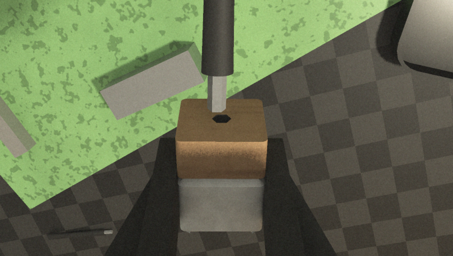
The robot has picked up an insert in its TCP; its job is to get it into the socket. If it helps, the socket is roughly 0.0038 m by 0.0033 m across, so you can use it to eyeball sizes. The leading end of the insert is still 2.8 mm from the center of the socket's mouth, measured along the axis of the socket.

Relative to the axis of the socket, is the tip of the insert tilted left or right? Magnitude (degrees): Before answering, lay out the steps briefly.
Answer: Tip at (216, 109)
10 mm back along its center line: (217, 58)
If it were straight, that would be at (216, 60)
The difference has a component of 1.2 px right
At about 5.59 px/mm, that's 1.2 / 5.59 = 0.2 mm
Its tail end leans asin(0.2 / 10) = 1° that way, so its tip points left
=> 1° left
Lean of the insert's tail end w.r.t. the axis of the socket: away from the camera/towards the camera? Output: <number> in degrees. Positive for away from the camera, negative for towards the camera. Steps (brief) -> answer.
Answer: If it were straight, the insert would be seen about 61° from end-on
It's seen about 65° from end-on
Its tail end leans 65 - 61 = 4° away from the camera, so its tip points towards the camera
=> 4
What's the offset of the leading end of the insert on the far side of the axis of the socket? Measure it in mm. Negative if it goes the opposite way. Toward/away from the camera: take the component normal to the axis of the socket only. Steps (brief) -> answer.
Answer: Tip at (216, 109), socket at (221, 118)
Gap along the axis ≈ 2.8 mm
Pushed straight in, it lands at (216, 121)
Its miss has a component of 3.3 px towards the camera
Scale that way ≈ 2.64 px/mm
Offset = 3.3 / 2.64 = 1.2 mm
=> -1.2
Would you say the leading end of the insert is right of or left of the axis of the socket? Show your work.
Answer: Tip at (216, 109), socket at (221, 118)
Gap along the axis ≈ 2.8 mm
Pushed straight in, it lands at (216, 121)
Its miss has a component of 5.0 px left
Scale that way ≈ 5.16 px/mm
Offset = 5.0 / 5.16 = 1.0 mm
=> left
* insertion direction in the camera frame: [-0.01, 0.85, 0.53]
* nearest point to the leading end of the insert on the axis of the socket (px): (221, 105)
